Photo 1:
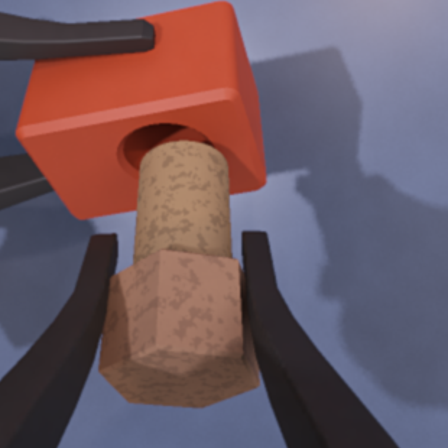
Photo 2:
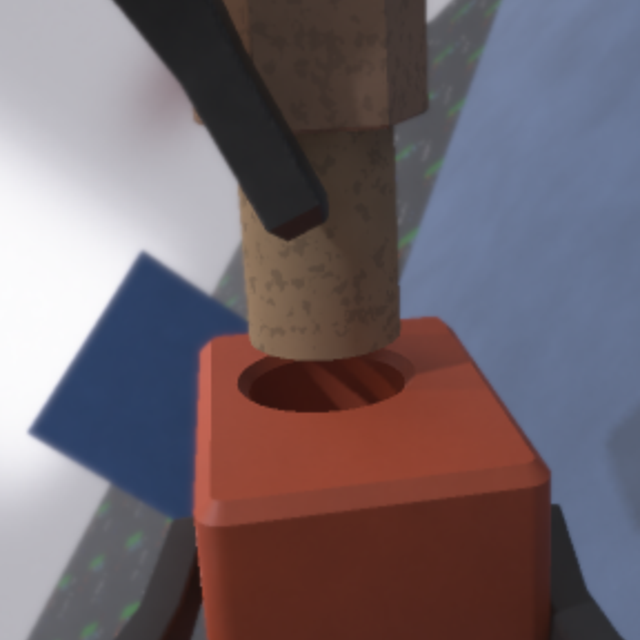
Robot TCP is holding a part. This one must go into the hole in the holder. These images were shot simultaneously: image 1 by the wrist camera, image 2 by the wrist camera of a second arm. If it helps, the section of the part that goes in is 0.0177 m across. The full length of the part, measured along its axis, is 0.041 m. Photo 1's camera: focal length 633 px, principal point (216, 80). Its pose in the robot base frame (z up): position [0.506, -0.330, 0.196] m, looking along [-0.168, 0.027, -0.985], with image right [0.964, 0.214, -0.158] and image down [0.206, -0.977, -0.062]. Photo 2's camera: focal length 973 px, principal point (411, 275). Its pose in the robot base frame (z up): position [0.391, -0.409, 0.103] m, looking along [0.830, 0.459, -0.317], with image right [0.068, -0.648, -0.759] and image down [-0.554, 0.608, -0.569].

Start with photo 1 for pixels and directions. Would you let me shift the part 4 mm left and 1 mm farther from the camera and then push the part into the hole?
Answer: Yes. It's already straight, so go ahead.
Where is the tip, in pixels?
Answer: (184, 169)
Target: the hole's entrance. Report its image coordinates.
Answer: (166, 156)
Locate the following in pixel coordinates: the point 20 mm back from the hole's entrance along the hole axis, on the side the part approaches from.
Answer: (163, 241)
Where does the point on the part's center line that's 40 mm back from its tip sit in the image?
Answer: (181, 374)
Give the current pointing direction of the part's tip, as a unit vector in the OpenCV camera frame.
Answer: [-0.03, -0.70, 0.71]
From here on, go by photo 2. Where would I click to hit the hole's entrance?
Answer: (326, 375)
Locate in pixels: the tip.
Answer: (325, 332)
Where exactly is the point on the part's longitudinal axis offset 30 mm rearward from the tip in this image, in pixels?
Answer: (311, 72)
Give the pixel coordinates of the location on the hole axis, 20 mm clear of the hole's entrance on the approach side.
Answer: (316, 204)
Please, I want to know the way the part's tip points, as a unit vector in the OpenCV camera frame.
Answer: [0.03, 0.96, 0.29]
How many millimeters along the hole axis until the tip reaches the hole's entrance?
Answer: 4 mm
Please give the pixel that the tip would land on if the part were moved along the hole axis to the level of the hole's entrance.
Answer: (327, 362)
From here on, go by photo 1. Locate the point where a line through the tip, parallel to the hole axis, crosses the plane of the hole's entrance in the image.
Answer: (184, 154)
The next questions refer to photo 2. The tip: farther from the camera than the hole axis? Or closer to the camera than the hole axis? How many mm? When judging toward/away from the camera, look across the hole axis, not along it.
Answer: Farther, 4 mm
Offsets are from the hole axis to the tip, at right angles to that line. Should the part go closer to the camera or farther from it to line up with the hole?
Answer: Closer
